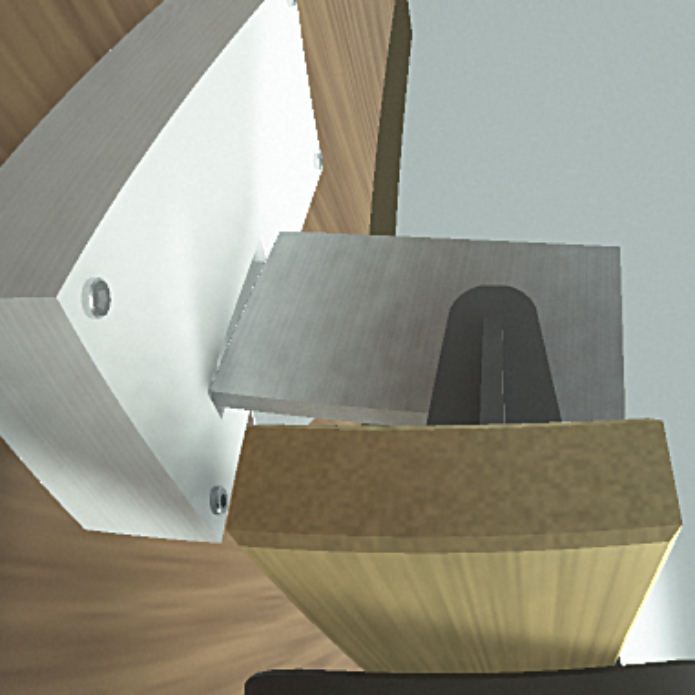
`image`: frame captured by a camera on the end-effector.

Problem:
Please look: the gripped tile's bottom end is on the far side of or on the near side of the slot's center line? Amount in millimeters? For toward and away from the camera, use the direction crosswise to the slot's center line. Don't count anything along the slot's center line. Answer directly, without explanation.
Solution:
5.4 mm to the near side
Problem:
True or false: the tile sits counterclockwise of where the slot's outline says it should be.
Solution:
True.
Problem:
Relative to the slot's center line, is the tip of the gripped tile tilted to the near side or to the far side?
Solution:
far side
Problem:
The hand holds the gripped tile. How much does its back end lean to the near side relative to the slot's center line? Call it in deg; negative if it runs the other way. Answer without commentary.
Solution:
5
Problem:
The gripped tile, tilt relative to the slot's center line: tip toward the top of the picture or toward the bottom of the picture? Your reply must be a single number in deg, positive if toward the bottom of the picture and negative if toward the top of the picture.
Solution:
-5
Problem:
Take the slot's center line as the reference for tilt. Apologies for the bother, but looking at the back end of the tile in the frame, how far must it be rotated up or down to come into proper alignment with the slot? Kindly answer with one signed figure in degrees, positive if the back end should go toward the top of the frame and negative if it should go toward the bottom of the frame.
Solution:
+5°
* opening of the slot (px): [241, 319]
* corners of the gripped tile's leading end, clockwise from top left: [279, 231], [284, 247], [217, 406], [208, 390]
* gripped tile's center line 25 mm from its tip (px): [375, 320]
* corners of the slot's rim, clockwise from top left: [261, 236], [269, 261], [221, 417], [208, 392]
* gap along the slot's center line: 3.8 mm
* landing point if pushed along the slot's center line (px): [230, 311]
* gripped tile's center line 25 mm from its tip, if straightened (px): [378, 309]
